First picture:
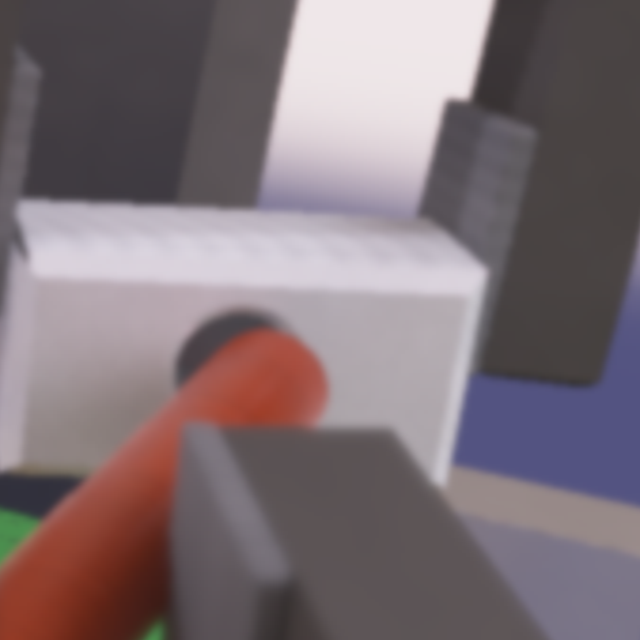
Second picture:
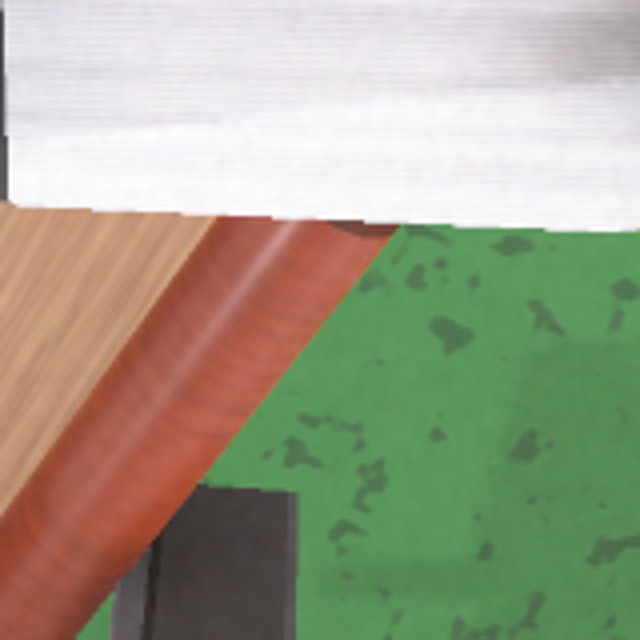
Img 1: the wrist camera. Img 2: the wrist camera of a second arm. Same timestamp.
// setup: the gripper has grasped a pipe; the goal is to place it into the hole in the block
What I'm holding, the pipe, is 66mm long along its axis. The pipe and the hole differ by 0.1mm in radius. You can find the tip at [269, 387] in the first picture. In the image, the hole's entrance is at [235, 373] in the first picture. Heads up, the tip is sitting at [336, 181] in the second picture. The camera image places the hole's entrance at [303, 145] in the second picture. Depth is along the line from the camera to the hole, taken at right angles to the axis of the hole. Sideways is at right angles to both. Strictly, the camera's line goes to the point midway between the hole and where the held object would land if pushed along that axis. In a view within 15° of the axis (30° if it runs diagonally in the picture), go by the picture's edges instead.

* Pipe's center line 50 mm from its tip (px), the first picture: [61, 616]
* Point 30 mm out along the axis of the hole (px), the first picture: [314, 510]
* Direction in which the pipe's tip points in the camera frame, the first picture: [0.46, -0.36, 0.81]
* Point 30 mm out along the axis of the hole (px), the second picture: [286, 467]
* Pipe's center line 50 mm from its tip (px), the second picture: [20, 601]
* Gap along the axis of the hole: 3.0 mm
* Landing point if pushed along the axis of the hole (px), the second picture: [338, 145]
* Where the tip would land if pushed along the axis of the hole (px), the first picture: [262, 375]

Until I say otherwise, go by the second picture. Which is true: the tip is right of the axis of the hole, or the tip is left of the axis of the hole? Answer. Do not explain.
Right

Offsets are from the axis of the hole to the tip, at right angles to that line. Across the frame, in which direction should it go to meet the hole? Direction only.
left

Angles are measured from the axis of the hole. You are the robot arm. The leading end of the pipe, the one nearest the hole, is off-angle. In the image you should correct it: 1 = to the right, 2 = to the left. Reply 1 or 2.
2

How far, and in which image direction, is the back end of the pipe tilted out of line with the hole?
28° to the left
